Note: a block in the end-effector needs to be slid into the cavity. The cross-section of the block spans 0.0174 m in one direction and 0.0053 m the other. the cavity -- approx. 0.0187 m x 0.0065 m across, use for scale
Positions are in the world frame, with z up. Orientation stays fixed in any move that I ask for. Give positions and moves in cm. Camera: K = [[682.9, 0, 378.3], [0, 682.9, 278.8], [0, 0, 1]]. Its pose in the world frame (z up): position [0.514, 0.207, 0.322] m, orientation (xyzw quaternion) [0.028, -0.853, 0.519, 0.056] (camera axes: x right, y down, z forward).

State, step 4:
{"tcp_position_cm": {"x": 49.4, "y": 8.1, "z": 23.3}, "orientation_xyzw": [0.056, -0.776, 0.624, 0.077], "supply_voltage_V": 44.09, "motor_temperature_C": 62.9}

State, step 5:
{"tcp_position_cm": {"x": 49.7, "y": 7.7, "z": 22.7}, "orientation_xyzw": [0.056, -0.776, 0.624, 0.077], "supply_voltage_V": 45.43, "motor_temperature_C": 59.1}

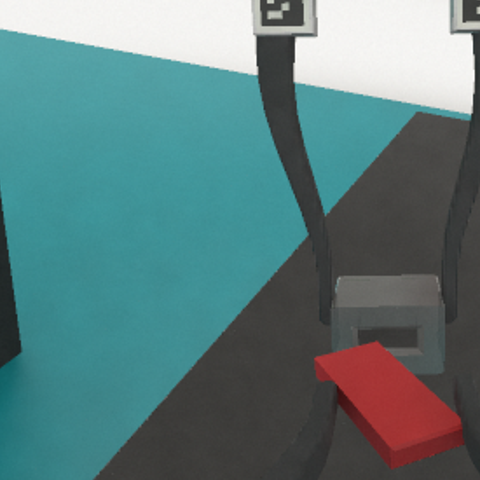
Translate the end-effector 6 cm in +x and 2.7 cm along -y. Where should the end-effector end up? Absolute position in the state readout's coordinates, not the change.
{"x": 55.7, "y": 5.0, "z": 22.7}
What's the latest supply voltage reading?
45.43 V
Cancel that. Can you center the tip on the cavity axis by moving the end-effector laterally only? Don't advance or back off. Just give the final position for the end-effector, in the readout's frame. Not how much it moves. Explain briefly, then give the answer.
Now at {"x": 49.7, "y": 7.7, "z": 22.7}
Move by {"x": -1.2, "y": 0.2, "z": -0.8}
x: 49.7 - 1.2 = 48.5
y: 7.7 + 0.2 = 7.9
z: 22.7 - 0.8 = 21.9
Answer: {"x": 48.5, "y": 7.9, "z": 21.9}
